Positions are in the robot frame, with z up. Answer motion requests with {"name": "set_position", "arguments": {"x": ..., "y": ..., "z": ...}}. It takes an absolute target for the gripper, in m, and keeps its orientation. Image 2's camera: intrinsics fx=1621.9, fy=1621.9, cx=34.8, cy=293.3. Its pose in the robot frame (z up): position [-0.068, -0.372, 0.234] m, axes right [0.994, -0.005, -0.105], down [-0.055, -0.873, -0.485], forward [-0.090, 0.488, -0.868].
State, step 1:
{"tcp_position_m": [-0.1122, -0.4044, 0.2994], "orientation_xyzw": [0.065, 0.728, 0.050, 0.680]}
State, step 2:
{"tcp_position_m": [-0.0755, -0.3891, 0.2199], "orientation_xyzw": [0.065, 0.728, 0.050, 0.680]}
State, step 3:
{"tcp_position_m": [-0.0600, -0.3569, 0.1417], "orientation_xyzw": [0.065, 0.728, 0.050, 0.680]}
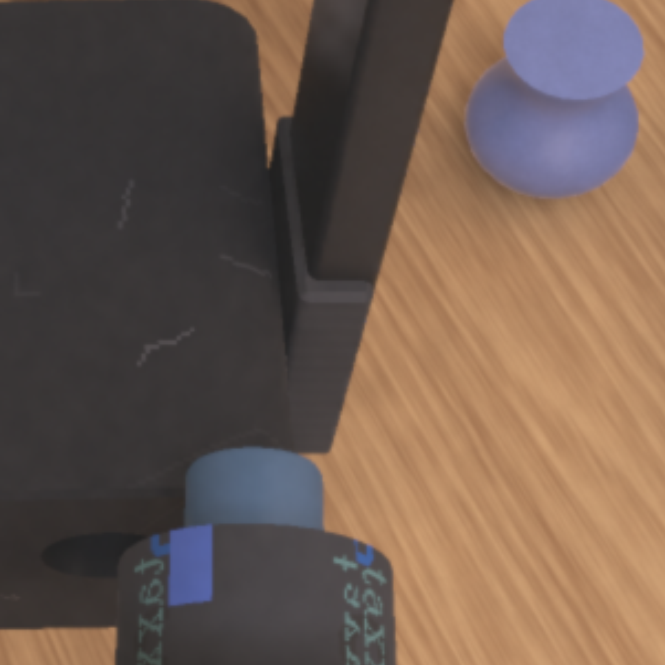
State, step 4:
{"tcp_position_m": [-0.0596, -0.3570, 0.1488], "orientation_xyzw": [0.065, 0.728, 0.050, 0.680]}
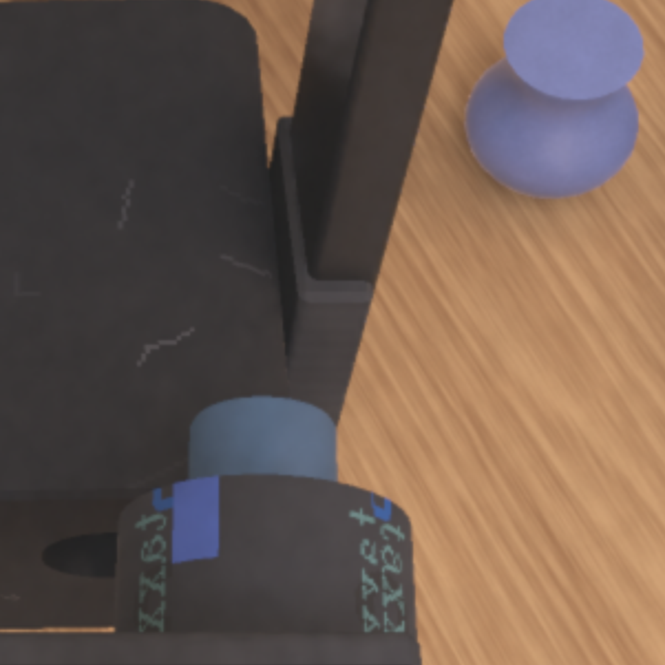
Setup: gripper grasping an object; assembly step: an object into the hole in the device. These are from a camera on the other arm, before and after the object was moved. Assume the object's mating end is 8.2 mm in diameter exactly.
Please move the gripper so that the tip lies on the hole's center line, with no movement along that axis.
{"name": "set_position", "arguments": {"x": -0.0698, "y": -0.3567, "z": 0.1262}}

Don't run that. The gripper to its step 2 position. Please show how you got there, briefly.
Now at [-0.0596, -0.3570, 0.1488]
Move by [-0.0159, -0.0321, 0.0711]
x: -0.0596 - 0.0159 = -0.0755
y: -0.3570 - 0.0321 = -0.3891
z: 0.1488 + 0.0711 = 0.2199
=> {"name": "set_position", "arguments": {"x": -0.0755, "y": -0.3891, "z": 0.2199}}
